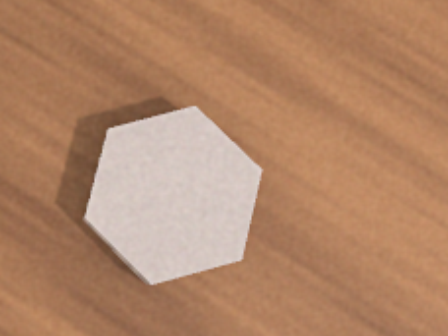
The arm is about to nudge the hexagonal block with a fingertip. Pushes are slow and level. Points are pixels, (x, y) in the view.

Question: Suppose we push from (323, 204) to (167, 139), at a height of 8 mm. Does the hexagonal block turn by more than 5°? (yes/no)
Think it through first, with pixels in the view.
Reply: In the view, it goes mostly left.
The center of mass is at (170, 195).
The push's line passes above the center of mass.
Pushing left, above the center of mass, turns it counterclockwise.
Answer: yes
